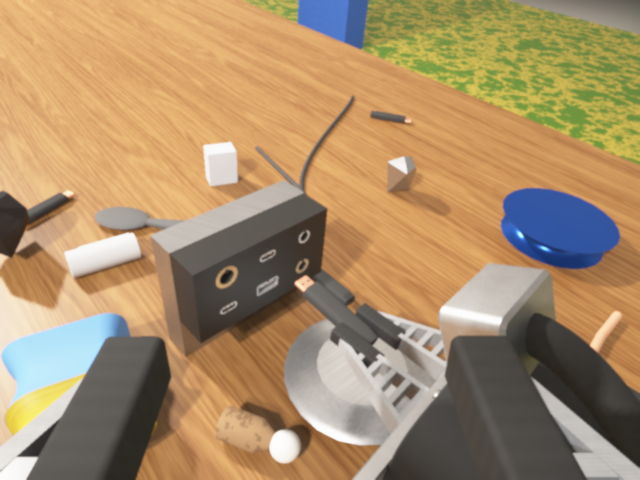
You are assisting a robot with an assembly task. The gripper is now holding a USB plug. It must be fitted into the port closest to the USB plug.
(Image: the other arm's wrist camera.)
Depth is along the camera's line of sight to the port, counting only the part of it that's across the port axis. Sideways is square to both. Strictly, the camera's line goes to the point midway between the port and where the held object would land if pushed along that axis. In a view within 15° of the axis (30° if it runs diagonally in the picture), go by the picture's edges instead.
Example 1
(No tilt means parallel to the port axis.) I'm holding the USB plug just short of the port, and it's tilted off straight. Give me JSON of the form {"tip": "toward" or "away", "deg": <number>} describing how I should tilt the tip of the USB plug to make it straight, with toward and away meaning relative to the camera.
{"tip": "away", "deg": 8}
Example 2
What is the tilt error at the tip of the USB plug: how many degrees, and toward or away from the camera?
8° toward the camera
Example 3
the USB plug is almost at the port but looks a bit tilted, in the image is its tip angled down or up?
its tip is angled up.
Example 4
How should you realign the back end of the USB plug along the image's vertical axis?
Tilt it up
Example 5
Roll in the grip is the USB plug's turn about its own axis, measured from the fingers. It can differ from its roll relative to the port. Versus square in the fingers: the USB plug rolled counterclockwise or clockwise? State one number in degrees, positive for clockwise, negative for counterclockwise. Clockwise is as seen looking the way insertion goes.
0
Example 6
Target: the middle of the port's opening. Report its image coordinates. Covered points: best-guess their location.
(267, 255)
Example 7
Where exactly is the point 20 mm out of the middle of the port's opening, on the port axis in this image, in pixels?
(293, 276)
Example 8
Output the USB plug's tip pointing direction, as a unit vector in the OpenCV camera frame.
[-0.70, -0.58, 0.41]
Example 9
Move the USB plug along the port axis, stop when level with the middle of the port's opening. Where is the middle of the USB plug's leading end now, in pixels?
(270, 256)
